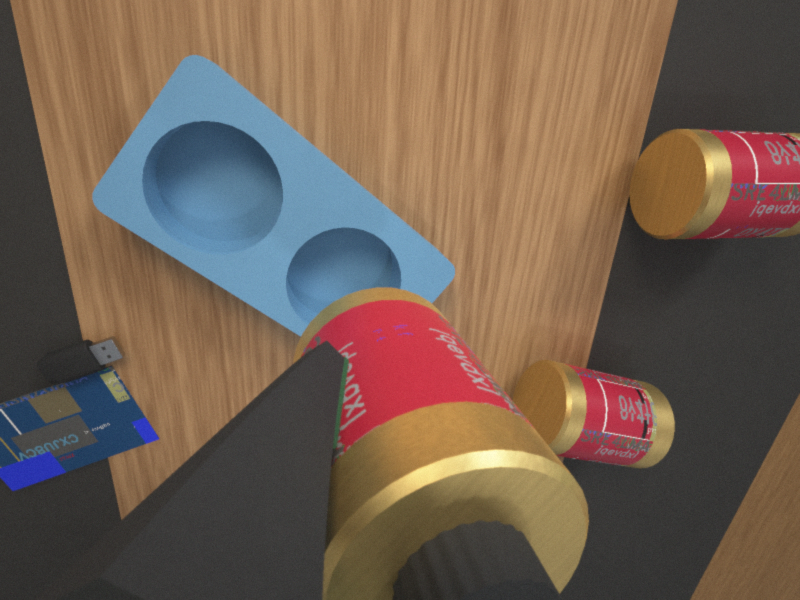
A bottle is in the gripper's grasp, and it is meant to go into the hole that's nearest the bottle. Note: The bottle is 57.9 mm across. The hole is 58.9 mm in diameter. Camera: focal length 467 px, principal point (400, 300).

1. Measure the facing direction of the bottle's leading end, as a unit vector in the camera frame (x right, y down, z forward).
[-0.25, -0.38, 0.89]
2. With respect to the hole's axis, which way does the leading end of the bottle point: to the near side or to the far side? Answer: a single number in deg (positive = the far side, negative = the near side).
-1
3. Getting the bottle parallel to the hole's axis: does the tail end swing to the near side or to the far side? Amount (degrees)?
Near side, 1°
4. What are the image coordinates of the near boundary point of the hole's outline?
(327, 230)
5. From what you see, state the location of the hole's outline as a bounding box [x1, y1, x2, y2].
[286, 227, 401, 335]
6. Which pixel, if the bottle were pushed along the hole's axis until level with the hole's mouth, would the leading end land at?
(349, 282)
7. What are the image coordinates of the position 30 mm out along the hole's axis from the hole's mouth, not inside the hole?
(352, 307)
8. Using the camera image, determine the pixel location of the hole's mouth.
(345, 284)
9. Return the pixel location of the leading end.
(375, 360)
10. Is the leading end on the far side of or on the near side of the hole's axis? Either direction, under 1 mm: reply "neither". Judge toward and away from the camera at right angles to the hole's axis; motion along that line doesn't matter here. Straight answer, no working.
neither
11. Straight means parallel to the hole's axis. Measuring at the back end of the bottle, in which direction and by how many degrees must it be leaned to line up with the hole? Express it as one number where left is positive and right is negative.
+2°
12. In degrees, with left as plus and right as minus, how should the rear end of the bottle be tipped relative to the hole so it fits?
+2°
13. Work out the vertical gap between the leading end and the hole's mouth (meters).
0.0802 m
